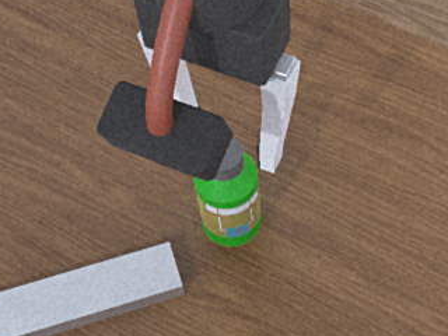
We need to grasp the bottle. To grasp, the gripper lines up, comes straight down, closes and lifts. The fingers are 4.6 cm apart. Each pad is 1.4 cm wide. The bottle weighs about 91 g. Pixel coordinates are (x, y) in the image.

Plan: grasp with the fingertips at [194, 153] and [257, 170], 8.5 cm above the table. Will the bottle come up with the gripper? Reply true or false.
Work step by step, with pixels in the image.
Way in: clear.
The fingers overlap it by 1.1 cm from their tips.
Width at the pads: 2.7 cm
Once gripped, the pads press on it head-on.
Weight: about 91 g
Center of mass: [228, 192], 0.1 cm horizontally from the middle of where it's gripped
The pads can hold that.
Answer: true
